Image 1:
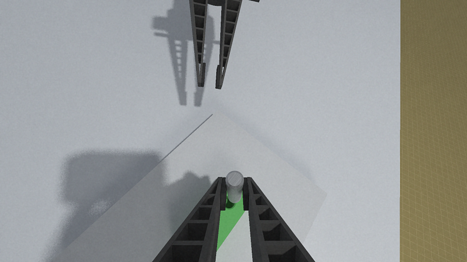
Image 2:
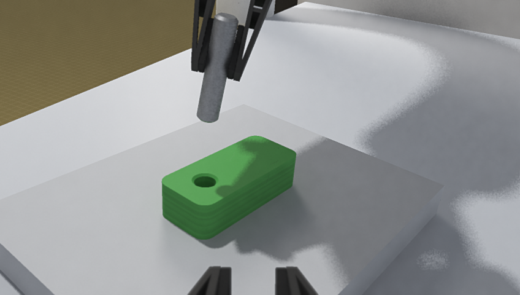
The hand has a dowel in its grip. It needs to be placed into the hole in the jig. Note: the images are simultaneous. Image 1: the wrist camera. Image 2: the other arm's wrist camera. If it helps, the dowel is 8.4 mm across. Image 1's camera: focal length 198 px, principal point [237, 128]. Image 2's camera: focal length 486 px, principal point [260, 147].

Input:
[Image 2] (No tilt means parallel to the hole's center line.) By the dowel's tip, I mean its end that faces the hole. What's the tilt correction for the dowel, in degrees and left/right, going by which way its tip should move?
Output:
9° right
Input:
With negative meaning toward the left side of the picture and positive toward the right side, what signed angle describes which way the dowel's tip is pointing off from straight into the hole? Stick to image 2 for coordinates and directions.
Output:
-9°
